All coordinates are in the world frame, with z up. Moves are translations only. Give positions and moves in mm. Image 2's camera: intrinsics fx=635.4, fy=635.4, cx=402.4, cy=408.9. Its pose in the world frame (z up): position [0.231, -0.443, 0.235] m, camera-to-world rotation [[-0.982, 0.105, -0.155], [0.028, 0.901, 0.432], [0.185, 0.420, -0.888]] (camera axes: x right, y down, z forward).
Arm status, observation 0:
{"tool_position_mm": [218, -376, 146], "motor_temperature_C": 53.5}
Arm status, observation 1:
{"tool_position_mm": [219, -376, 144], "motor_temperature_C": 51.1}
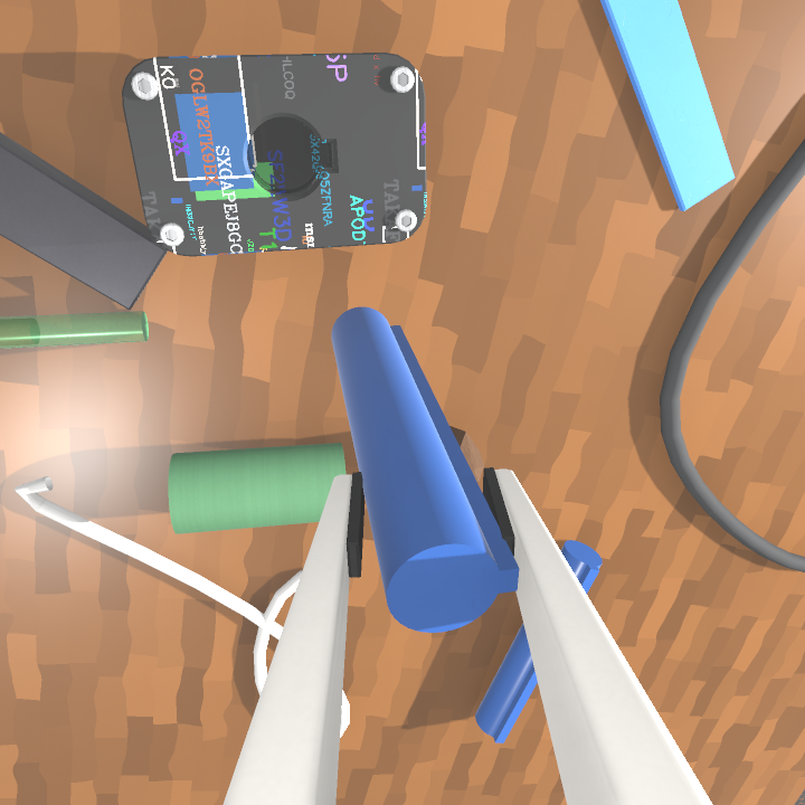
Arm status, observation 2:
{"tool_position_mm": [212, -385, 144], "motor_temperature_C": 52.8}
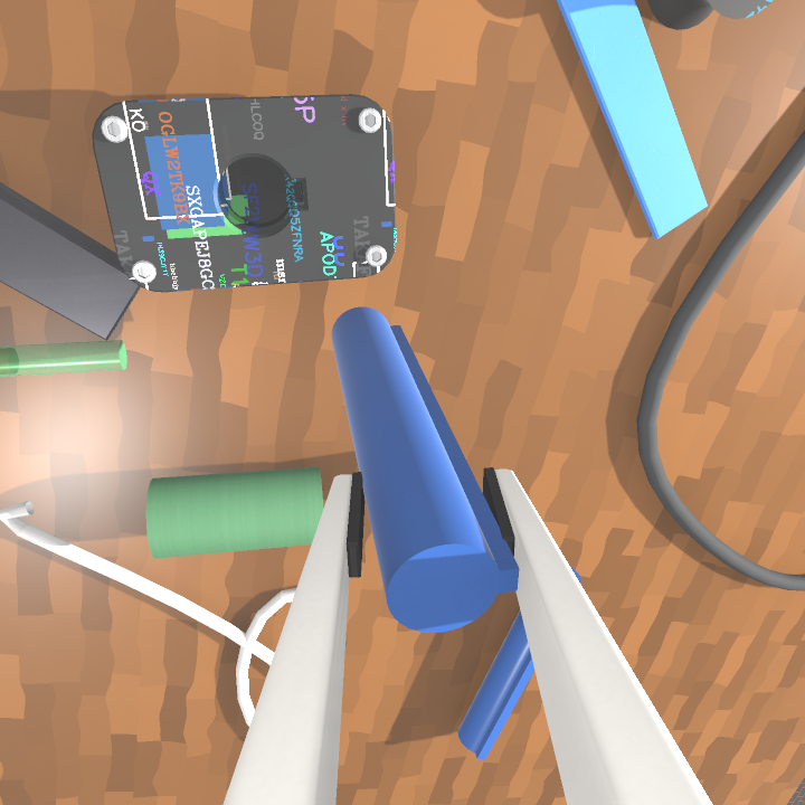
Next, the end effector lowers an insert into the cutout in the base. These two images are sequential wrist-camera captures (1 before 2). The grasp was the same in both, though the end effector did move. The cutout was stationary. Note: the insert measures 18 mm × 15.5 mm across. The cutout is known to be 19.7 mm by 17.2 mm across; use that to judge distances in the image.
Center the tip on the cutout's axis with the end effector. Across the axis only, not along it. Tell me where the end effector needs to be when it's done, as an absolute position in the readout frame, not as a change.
[235, -420, 144]
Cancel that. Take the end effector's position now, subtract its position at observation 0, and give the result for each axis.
[-6, -9, -2]
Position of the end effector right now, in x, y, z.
[212, -385, 144]
